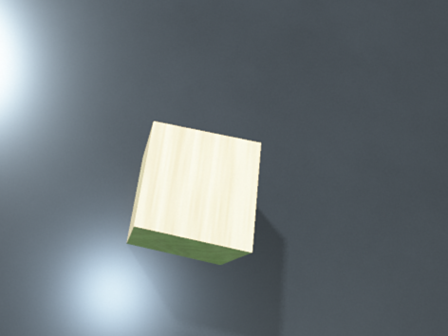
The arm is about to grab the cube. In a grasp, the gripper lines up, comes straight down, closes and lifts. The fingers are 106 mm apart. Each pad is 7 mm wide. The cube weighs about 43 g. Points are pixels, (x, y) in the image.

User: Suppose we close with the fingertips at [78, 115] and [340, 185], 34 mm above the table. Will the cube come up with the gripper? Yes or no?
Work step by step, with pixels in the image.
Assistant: Way in: clear.
The fingers overlap it by 8 mm from their tips.
Width at the pads: 41 mm
Once gripped, the pads press on it head-on.
Weight: about 43 g
Center of mass: [188, 196], 18 mm horizontally from the middle of where it's gripped
The pads can hold that.
Answer: Yes
